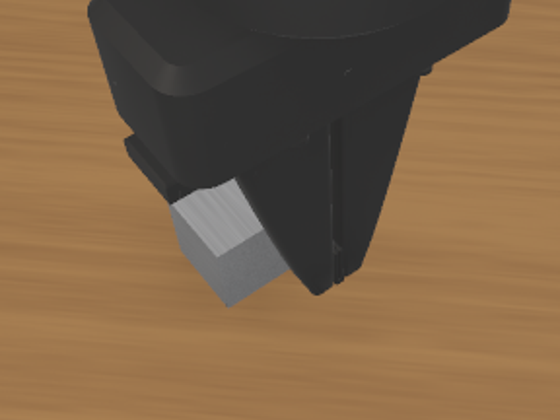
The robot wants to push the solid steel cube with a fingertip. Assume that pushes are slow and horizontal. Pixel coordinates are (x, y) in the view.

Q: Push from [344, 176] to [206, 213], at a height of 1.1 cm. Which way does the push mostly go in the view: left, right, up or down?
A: left

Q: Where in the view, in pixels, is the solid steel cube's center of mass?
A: [236, 230]

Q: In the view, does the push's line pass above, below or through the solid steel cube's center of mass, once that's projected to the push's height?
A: Above it

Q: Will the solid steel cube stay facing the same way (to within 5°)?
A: No
